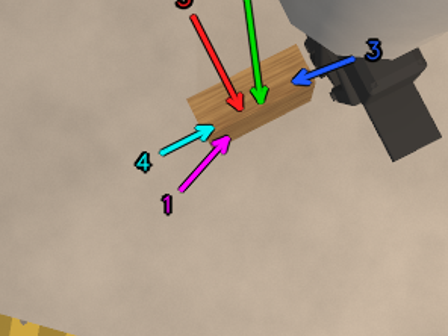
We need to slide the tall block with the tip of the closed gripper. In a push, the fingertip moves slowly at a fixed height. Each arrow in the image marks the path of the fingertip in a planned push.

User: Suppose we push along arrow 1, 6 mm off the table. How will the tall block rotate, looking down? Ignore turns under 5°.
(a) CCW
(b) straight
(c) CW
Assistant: b
